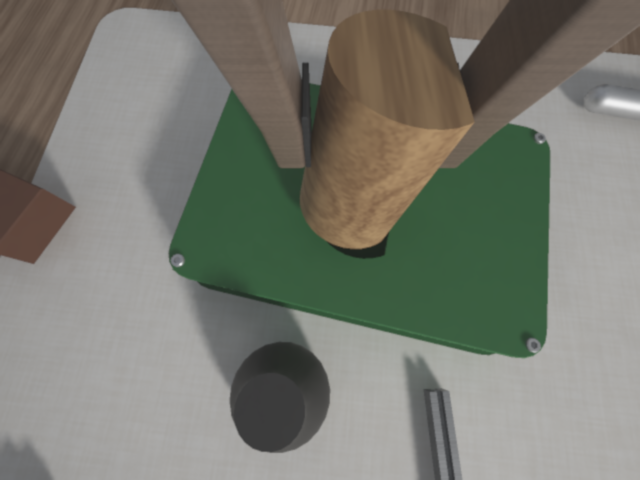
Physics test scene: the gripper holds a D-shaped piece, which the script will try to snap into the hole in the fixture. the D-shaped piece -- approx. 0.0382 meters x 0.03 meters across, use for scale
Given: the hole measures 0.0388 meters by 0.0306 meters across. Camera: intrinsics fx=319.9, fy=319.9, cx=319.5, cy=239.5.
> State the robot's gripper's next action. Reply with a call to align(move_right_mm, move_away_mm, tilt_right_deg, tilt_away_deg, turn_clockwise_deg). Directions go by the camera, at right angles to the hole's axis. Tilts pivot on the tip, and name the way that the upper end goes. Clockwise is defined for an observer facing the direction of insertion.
align(6.0, 0.2, -5, -10, 13)
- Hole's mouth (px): (363, 210)
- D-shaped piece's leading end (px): (349, 202)
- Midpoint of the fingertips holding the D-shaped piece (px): (367, 144)
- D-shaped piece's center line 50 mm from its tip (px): (399, 93)
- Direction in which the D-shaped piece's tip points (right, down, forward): [-0.16, 0.42, 0.89]
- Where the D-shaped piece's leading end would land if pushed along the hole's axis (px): (348, 206)
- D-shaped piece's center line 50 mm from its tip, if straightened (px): (372, 114)
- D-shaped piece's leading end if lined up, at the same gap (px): (365, 206)
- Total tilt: 11°
